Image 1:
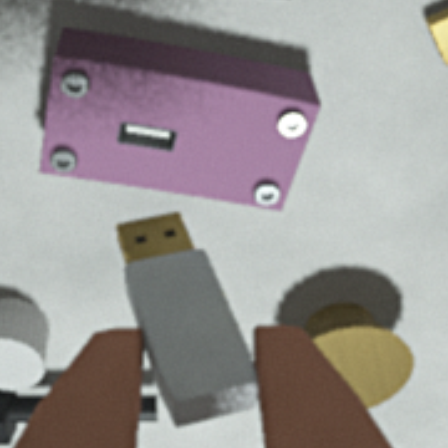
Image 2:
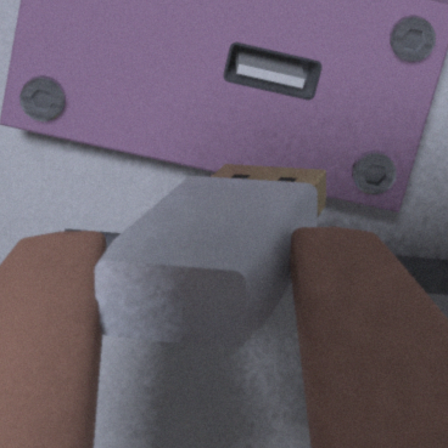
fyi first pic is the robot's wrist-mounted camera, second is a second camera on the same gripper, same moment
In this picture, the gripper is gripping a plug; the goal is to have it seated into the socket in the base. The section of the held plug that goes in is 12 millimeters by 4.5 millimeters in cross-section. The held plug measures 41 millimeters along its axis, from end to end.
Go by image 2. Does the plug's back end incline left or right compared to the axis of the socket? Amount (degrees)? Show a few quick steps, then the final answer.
Tip at [274, 185]
30 mm back along its center line: [205, 263]
If it were straight, that would be at [287, 286]
The difference has a component of 82.2 px left
At about 10.76 px/mm, that's 82.2 / 10.76 = 7.6 mm
Its back end leans asin(7.6 / 30) = 15° that way, so its tip points right
Answer: Left, 15 degrees
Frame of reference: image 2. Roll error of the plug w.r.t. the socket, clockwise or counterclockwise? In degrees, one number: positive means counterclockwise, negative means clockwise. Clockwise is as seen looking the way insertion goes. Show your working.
Across its tip, its midline runs from [224, 182] to [326, 188]
Matched to the socket, that would run from [225, 170] to [324, 200]
So it's rolled about 14° counterclockwise
Answer: 14
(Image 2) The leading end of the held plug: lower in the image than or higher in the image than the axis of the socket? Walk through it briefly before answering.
Tip at [274, 185], socket at [272, 71]
Gap along the axis ≈ 38.1 mm
Pushed straight in, it lands at [264, 101]
Its miss has a component of 29.9 px down in the image
Scale that way ≈ 6.92 px/mm
Offset = 29.9 / 6.92 = 4.3 mm
Answer: Lower
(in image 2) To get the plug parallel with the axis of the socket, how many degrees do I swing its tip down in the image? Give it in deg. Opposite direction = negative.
-4
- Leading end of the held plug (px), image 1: [148, 225]
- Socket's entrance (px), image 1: [147, 136]
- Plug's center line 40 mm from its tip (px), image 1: [213, 397]
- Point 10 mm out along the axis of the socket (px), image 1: [146, 161]
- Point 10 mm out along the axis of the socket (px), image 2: [275, 88]
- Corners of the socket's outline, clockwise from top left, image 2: [233, 44], [320, 64], [311, 98], [225, 78]
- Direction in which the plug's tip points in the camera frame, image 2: [0.24, -0.30, 0.92]
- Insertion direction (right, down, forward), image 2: [-0.02, -0.37, 0.93]
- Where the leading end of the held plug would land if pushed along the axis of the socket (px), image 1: [151, 120]
